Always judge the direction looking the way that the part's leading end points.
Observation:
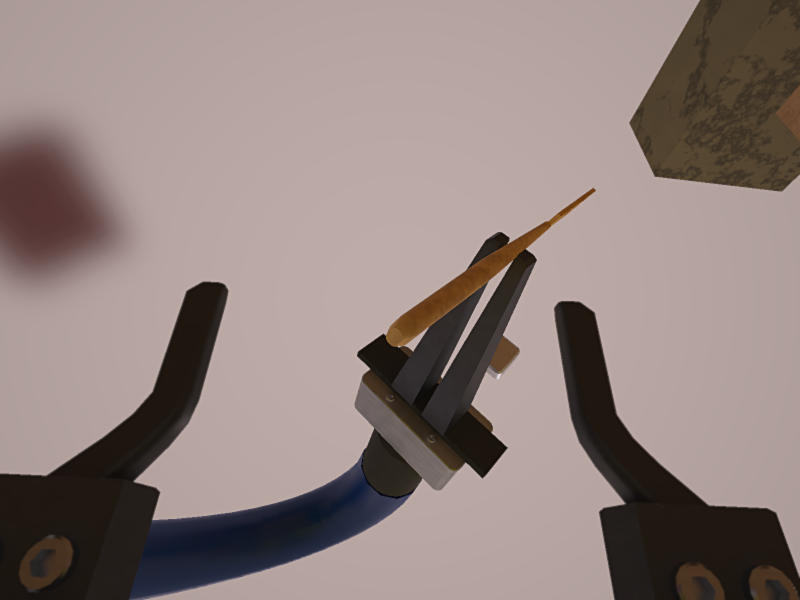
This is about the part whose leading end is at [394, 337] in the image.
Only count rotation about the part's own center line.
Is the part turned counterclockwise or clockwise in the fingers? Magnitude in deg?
Counterclockwise, 17°
